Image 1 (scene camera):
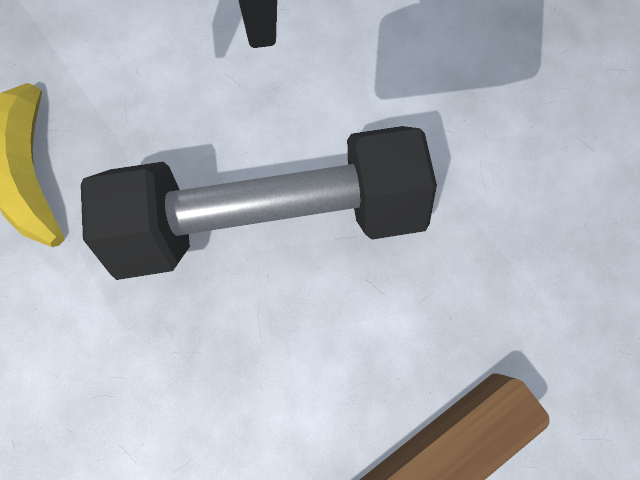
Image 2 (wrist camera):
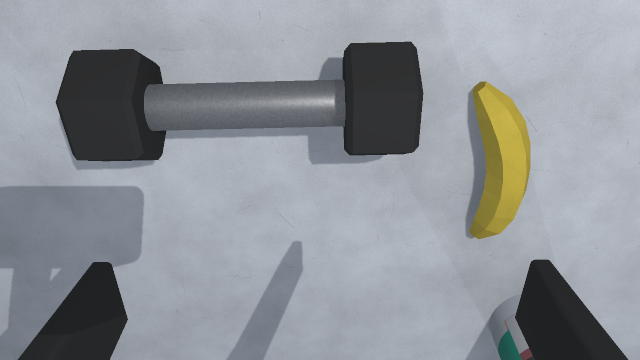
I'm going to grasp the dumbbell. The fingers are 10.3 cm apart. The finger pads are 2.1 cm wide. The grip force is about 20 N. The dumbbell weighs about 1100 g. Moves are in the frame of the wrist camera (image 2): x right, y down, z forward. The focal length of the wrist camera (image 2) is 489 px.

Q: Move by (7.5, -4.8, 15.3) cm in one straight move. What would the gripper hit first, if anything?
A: The dumbbell
